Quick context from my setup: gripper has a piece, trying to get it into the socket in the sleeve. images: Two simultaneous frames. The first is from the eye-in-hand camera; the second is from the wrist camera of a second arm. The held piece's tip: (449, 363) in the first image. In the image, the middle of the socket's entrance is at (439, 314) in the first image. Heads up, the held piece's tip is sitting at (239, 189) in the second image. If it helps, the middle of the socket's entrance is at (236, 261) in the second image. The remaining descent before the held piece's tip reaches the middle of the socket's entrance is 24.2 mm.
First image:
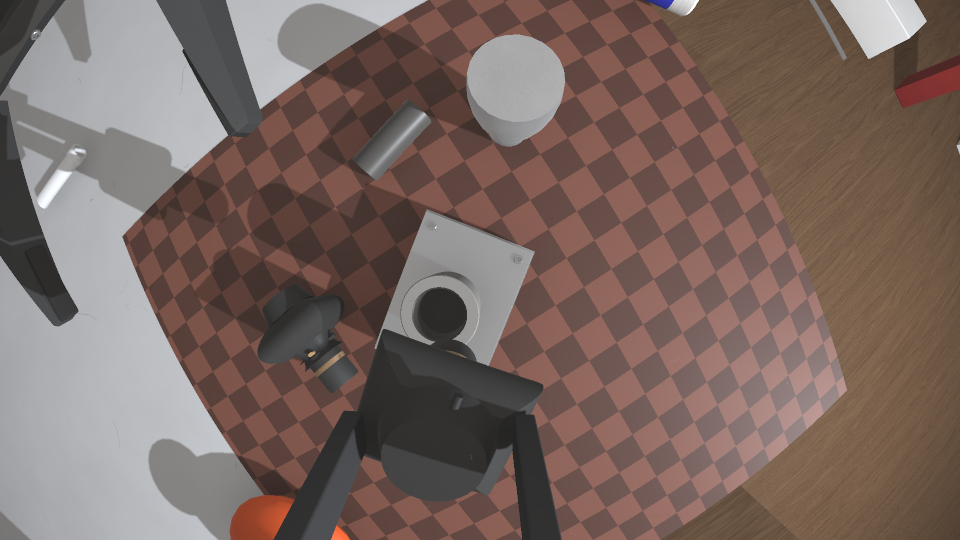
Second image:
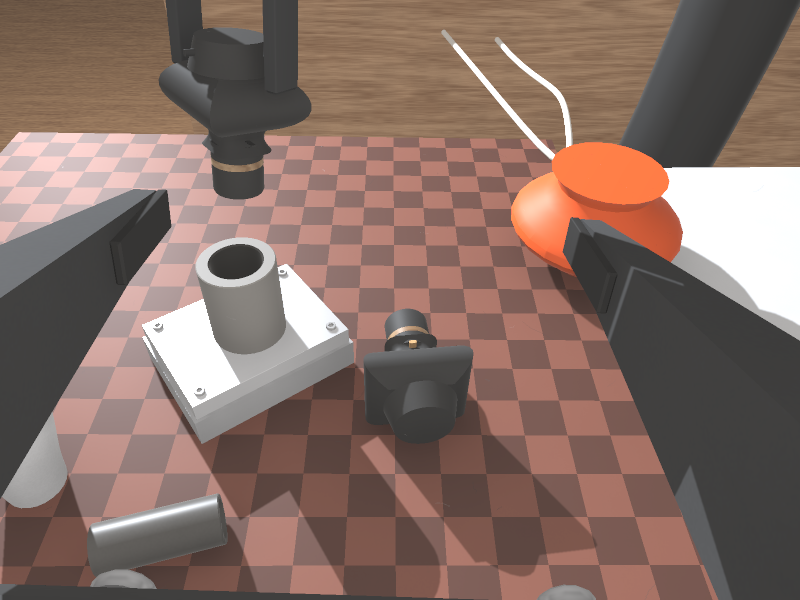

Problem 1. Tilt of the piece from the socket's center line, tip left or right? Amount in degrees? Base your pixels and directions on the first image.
1° left

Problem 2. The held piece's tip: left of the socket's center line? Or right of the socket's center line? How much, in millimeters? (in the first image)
5.8 mm right

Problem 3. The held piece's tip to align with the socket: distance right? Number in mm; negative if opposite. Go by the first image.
-5.8

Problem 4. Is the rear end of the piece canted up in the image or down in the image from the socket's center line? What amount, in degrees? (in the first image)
10° down

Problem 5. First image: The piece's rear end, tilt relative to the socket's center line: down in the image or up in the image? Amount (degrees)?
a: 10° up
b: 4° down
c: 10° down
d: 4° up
c

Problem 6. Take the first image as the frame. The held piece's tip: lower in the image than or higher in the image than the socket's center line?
lower
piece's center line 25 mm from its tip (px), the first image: (443, 398)
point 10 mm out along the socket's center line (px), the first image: (436, 318)
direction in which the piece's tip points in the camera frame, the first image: [0.00, -0.20, 0.98]
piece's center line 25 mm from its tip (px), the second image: (235, 126)
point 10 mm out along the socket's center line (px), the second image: (231, 241)
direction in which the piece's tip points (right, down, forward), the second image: [-0.10, 0.82, 0.56]
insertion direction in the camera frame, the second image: [-0.02, 0.73, 0.69]
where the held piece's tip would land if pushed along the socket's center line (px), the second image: (248, 238)
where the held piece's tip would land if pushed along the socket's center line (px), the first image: (454, 349)

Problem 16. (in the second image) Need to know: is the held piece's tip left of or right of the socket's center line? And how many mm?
6.6 mm right

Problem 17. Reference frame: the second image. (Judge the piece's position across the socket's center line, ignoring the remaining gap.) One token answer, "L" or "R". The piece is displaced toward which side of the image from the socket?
R
